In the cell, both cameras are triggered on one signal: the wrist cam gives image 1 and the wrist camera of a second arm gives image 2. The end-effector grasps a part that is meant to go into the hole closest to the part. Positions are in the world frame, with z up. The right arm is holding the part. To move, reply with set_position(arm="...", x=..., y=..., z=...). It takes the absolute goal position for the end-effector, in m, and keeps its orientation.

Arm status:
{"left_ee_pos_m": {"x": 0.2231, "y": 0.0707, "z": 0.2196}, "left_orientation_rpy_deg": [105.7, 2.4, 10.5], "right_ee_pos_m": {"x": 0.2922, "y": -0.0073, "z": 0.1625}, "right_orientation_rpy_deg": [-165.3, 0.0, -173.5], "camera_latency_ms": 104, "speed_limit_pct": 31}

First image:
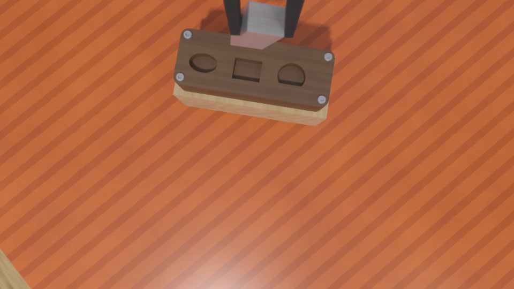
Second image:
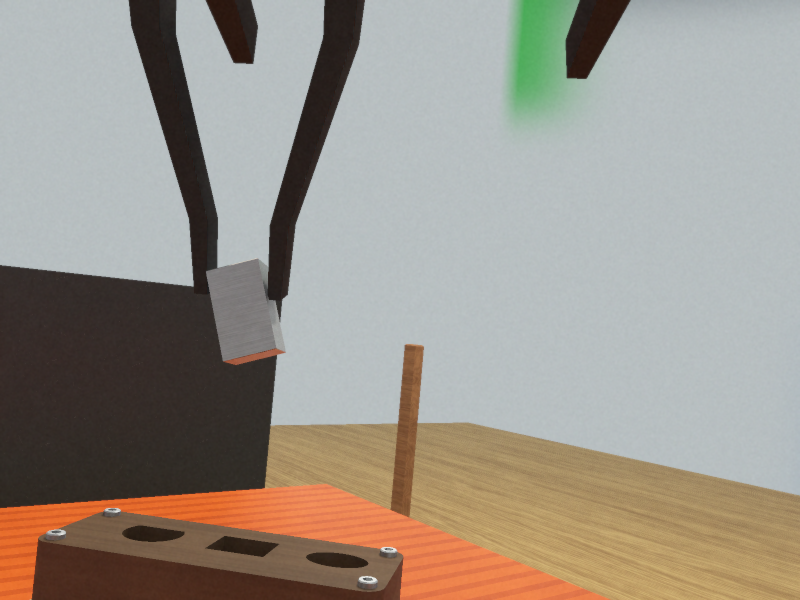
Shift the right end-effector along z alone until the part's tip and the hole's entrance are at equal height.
set_position(arm="right", x=0.2922, y=-0.0073, z=0.0974)
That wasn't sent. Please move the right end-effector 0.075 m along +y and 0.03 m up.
set_position(arm="right", x=0.2922, y=0.0677, z=0.1925)
